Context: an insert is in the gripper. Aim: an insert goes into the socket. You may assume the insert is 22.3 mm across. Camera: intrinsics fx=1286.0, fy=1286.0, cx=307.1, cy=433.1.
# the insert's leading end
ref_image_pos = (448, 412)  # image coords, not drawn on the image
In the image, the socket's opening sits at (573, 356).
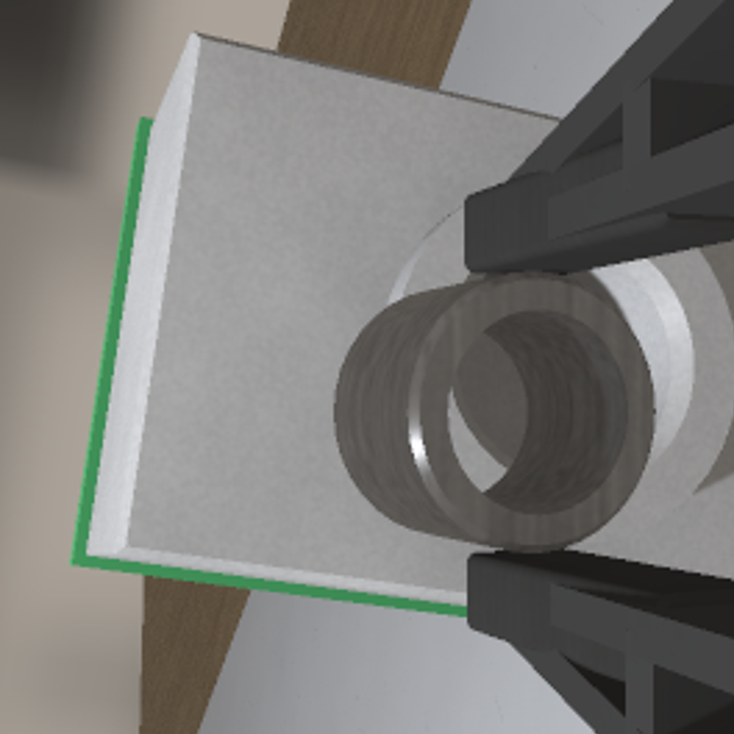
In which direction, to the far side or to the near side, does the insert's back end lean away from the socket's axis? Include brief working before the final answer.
Leading end at (448, 412)
10 mm back along its center line: (502, 412)
If it were straight, that would be at (491, 399)
The difference has a component of 6.7 px to the far side
At about 11.13 px/mm, that's 6.7 / 11.13 = 0.6 mm
Its back end leans asin(0.6 / 10) = 3° that way, so its leading end points to the near side
Answer: far side

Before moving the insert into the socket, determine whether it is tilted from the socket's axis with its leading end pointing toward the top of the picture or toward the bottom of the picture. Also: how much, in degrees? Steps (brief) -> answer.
Leading end at (448, 412)
10 mm back along its center line: (502, 412)
If it were straight, that would be at (491, 399)
The difference has a component of 15.8 px toward the bottom of the picture
At about 12.04 px/mm, that's 15.8 / 12.04 = 1.3 mm
Its back end leans asin(1.3 / 10) = 7° that way, so its leading end points toward the top of the picture
Answer: 7° up

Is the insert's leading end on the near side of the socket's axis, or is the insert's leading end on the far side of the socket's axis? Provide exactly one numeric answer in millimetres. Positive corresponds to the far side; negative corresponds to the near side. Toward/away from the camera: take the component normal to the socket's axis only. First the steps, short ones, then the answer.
Leading end at (448, 412), socket at (573, 356)
Gap along the axis ≈ 15.9 mm
Pushed straight in, it lands at (393, 429)
Its miss has a component of 193.7 px to the near side
Scale that way ≈ 8.84 px/mm
Offset = 193.7 / 8.84 = 21.9 mm
Answer: -21.9
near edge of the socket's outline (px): (468, 390)
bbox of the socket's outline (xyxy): [461, 240, 679, 475]
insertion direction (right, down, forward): [-0.25, 0.09, 0.96]
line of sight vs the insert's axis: 26°
